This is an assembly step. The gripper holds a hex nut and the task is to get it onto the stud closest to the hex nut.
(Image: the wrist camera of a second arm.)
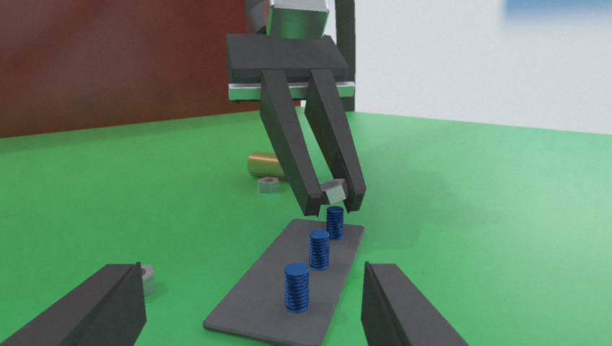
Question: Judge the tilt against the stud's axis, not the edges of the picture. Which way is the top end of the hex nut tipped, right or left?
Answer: It's tipped left.
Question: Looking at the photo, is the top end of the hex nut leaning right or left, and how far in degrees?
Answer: Left, 19°
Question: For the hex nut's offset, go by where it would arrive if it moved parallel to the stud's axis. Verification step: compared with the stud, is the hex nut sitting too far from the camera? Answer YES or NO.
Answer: YES
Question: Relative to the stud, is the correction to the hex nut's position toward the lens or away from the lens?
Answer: Toward the lens
